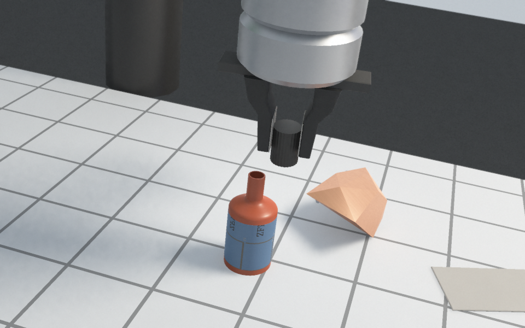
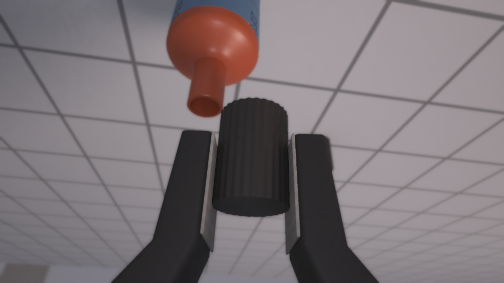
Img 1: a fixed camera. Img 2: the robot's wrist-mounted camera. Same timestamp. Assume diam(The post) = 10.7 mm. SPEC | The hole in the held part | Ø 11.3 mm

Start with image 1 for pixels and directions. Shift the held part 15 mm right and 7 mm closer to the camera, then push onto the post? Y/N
No. That move goes the wrong way. Swing the held part's rear end 5 degrees farther from the camera, pivoting on its leading end. Shift the held part 15 mm left and 7 mm closer to the camera. Then push it straight on.

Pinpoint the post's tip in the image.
[256, 174]

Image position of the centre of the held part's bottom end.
[283, 159]

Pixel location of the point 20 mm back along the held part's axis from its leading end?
[287, 131]

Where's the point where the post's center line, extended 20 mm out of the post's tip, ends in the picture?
[260, 145]

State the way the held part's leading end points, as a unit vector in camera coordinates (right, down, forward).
[-0.08, 0.83, 0.56]

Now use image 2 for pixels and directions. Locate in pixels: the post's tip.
[204, 107]

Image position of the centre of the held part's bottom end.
[254, 117]

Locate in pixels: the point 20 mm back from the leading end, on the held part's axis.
[251, 192]

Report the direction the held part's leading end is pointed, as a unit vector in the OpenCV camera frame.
[0.04, -0.88, 0.46]

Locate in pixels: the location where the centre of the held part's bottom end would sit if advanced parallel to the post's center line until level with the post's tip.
[255, 90]

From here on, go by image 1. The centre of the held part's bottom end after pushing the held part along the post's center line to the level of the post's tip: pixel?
[282, 172]
